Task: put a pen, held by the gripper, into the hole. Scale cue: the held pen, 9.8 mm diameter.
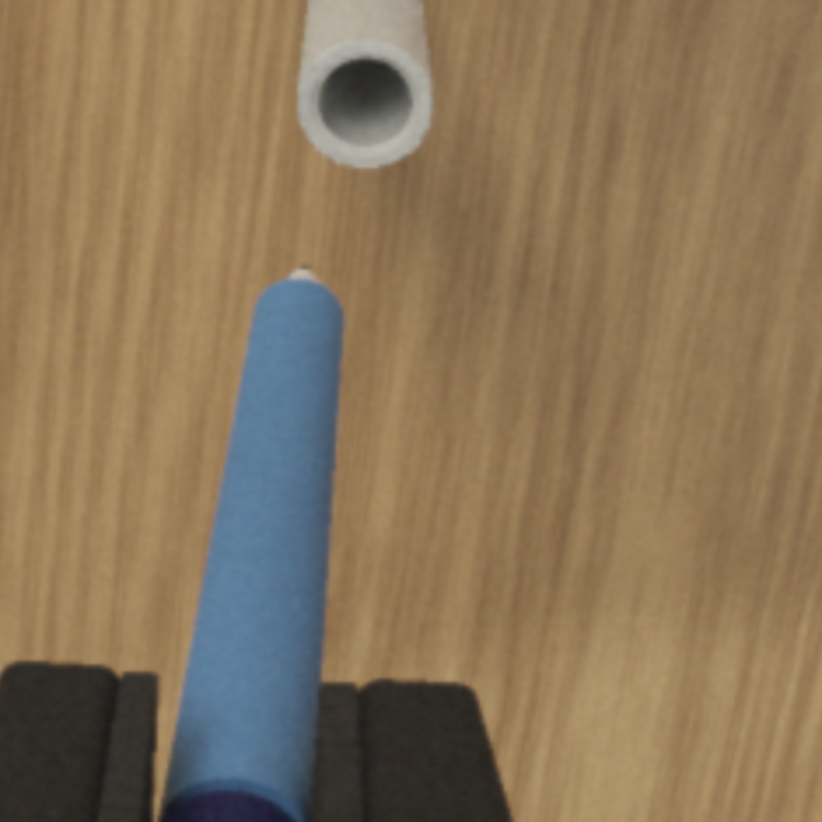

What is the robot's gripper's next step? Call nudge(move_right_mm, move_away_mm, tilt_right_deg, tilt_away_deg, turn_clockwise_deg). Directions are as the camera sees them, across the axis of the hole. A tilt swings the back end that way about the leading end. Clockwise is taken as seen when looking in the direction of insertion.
nudge(6.5, -7.4, 1, 2, 0)
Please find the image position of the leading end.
[304, 268]
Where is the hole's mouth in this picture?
[364, 105]
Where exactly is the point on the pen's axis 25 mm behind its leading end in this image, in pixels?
[291, 373]
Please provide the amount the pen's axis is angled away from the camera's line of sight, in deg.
24.3
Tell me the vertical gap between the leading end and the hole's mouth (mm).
34
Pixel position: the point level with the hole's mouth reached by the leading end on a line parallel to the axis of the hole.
[314, 154]
